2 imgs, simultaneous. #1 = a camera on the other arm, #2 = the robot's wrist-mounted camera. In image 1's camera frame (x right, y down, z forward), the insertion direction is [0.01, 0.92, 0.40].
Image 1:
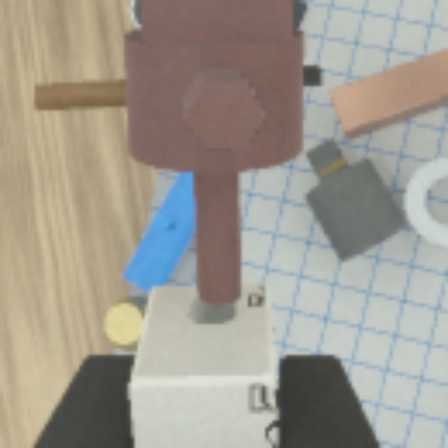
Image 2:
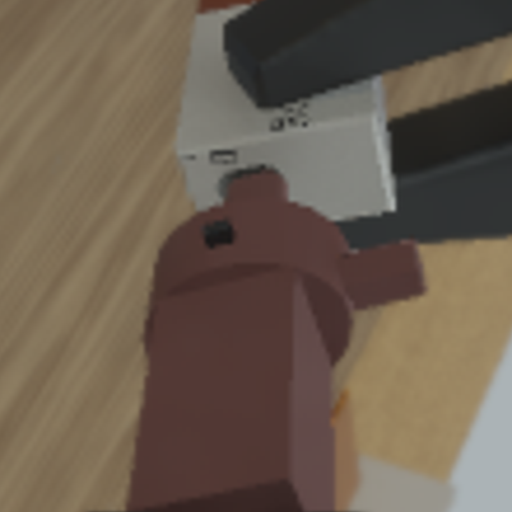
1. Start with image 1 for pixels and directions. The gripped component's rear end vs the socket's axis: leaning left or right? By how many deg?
Right, 1 degree

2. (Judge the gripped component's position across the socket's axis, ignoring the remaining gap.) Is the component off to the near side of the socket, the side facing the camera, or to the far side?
near

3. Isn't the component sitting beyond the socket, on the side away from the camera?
No
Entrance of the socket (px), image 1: (213, 309)
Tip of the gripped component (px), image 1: (218, 291)
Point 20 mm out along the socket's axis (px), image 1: (206, 129)
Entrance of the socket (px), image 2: (250, 186)
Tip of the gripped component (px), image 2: (257, 190)
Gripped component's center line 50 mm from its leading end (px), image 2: (236, 493)
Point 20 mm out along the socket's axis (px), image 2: (244, 285)
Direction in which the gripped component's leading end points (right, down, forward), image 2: [-0.01, -0.70, 0.72]
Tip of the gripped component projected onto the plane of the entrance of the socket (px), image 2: (257, 179)
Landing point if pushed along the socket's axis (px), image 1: (219, 312)

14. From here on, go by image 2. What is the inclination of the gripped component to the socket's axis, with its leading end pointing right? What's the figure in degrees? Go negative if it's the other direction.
+1
